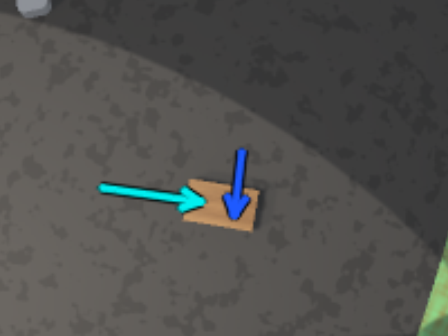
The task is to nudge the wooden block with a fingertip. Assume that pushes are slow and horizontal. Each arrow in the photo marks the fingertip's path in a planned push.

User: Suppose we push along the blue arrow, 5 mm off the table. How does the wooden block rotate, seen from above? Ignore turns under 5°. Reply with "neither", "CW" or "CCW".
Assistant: CW
